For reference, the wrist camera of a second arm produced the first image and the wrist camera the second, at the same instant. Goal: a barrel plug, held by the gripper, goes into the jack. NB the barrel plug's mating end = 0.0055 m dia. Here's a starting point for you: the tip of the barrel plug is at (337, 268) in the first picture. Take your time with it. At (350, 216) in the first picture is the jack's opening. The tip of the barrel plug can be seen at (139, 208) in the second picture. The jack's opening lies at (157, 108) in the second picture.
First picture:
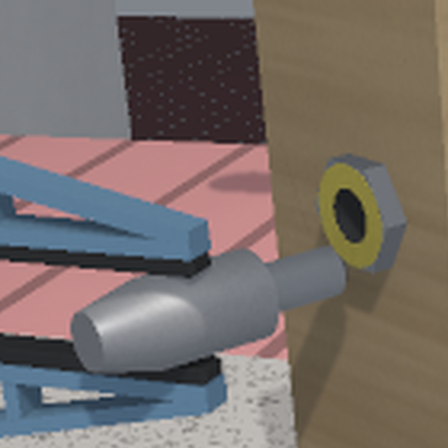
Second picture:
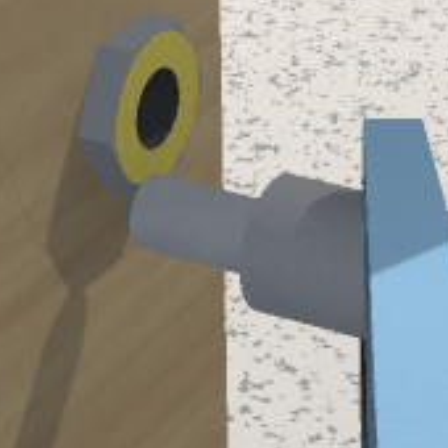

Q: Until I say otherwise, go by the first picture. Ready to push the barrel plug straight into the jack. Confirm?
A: No. Shift the barrel plug 5.1 mm toward the top of the picture and 5.3 mm to the near side. Then slide it straight in.
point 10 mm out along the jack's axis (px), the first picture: (272, 237)
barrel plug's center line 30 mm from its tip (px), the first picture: (95, 339)
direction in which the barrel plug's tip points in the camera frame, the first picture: [0.76, -0.29, 0.58]
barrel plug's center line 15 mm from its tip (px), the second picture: (324, 255)
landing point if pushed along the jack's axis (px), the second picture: (137, 208)
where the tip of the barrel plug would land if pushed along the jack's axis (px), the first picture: (338, 268)
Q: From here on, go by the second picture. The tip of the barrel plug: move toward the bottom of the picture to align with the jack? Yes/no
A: no
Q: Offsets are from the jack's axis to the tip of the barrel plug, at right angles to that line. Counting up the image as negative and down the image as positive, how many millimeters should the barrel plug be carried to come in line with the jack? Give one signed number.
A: -7.3 mm
